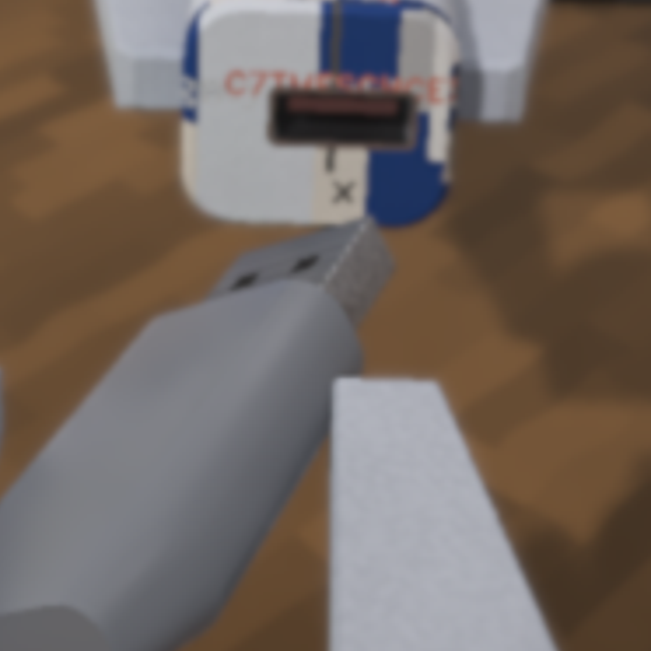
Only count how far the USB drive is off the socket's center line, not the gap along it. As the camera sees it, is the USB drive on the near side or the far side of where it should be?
the near side
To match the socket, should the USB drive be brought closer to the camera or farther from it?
Farther
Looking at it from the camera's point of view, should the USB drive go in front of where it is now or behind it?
behind
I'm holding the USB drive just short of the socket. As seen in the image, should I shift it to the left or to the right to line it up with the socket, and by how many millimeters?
To the right, 2.0 mm
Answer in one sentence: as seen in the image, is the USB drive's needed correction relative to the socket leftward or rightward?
Its needed correction is rightward.
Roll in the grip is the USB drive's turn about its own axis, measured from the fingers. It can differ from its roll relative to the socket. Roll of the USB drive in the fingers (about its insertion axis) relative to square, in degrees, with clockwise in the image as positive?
-30.3°
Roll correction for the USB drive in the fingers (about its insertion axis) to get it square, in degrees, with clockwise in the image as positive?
30.3°
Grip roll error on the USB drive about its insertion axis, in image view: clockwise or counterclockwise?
counterclockwise
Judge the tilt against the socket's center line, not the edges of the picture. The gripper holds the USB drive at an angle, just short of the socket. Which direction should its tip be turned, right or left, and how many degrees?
Left, 21.1 degrees
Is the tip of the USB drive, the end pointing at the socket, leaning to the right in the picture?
Yes
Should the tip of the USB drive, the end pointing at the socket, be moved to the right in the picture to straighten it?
No
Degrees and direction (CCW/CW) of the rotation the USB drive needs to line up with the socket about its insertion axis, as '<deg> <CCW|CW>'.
30.3 CW
